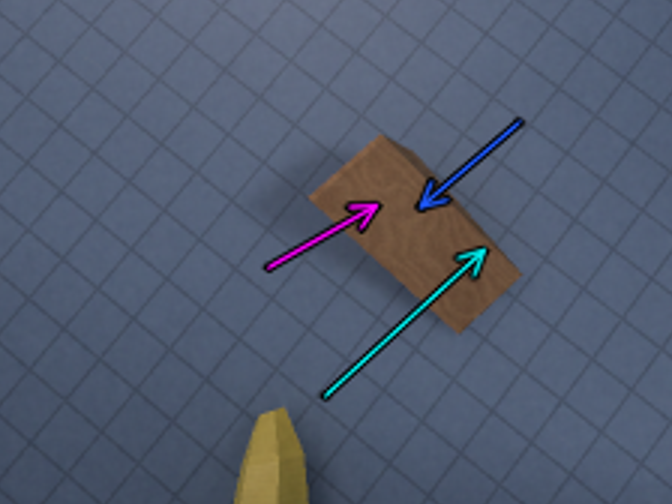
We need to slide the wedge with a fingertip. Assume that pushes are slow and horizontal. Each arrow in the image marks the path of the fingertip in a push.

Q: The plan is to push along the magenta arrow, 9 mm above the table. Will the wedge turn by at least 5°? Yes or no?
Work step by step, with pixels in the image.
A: The push goes from (268, 267) to (376, 205).
In the image, it goes mostly right.
The center of mass is at (410, 220). Projected to the push's height, it's at (415, 221).
The push's line passes above the center of mass.
Pushing right, above the center of mass, turns it clockwise.
Answer: Yes
